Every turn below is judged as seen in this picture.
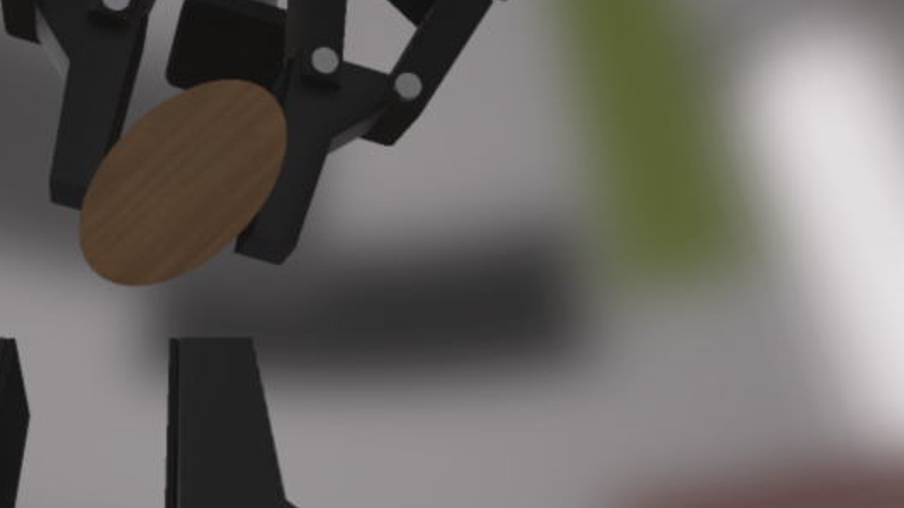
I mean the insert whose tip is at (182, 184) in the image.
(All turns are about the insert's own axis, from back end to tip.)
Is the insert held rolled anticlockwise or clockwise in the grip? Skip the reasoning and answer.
Clockwise
